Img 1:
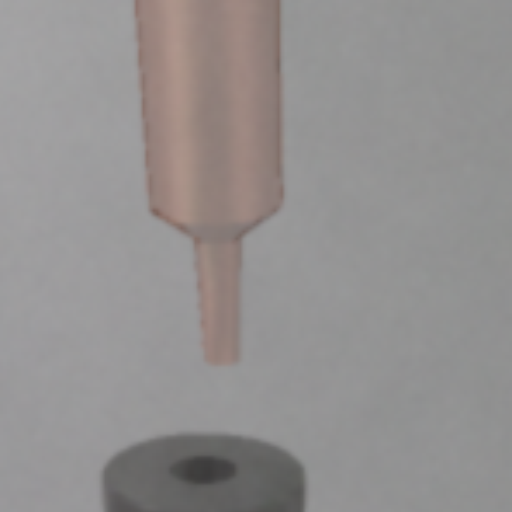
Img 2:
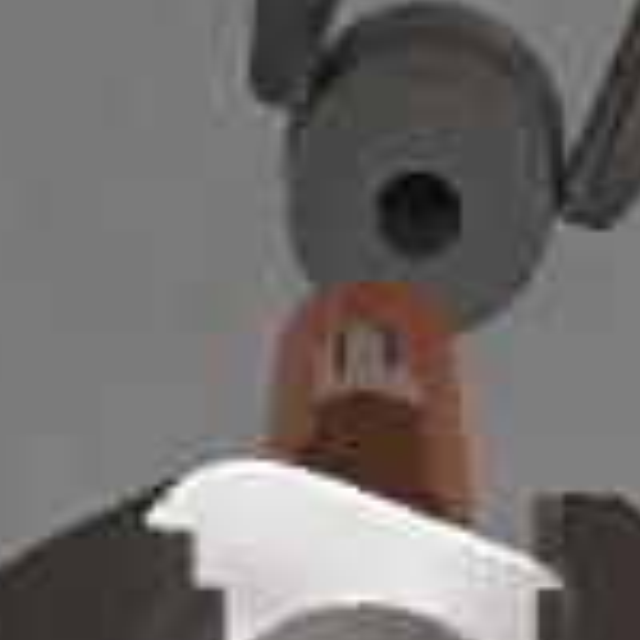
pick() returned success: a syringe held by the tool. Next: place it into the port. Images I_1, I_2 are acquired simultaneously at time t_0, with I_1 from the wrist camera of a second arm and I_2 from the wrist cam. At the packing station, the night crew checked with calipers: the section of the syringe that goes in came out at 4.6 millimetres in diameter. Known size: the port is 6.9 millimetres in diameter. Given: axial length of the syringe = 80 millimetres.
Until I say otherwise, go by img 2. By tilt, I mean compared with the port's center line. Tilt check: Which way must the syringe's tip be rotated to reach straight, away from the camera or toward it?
The tip must be rotated 3° toward the camera.

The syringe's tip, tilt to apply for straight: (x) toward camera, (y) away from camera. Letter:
x

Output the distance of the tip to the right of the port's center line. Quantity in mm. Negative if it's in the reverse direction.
-2.7

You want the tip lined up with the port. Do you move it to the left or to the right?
Right

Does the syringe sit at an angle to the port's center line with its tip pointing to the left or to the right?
Left

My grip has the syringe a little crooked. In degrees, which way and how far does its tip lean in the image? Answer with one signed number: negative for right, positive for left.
3°

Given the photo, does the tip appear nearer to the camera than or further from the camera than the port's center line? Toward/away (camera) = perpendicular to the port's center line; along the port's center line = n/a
Further

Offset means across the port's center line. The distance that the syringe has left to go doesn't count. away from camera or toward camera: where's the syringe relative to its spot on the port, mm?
away from camera, 4.9 mm

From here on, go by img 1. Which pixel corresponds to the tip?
(222,359)

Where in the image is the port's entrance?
(204,469)

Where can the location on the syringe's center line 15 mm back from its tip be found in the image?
(216,207)

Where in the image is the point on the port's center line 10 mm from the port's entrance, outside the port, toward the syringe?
(203,373)

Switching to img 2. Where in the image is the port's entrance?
(417,215)

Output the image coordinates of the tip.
(366,307)

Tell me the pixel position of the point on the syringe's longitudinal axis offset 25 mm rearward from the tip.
(365,408)

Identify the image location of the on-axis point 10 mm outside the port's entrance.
(412,252)

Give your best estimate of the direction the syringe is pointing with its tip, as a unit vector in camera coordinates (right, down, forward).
[-0.05, -0.39, 0.92]

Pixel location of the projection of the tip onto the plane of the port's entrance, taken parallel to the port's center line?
(373,269)

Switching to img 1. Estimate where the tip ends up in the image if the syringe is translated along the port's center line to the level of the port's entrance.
(222,449)

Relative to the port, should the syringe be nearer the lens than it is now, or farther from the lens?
Nearer

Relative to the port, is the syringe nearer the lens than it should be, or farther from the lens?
Farther
